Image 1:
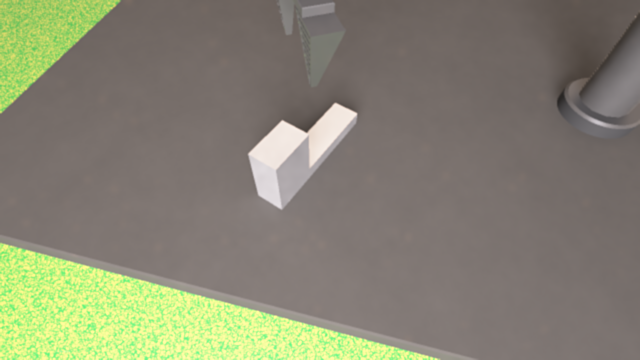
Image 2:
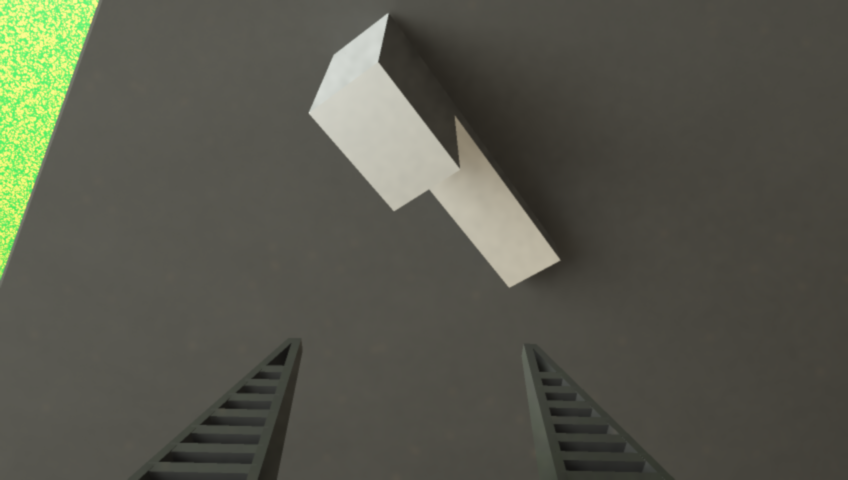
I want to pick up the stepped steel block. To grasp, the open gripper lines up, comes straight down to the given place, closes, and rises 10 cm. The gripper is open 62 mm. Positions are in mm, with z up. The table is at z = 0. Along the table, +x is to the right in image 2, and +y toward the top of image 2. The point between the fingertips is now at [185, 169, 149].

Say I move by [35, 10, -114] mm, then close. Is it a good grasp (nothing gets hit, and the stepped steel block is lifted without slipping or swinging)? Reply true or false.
false

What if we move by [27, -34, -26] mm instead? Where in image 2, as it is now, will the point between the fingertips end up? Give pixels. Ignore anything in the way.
[491, 366]

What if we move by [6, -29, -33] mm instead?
[431, 341]

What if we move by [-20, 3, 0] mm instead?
[342, 339]

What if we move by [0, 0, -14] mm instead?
[413, 314]
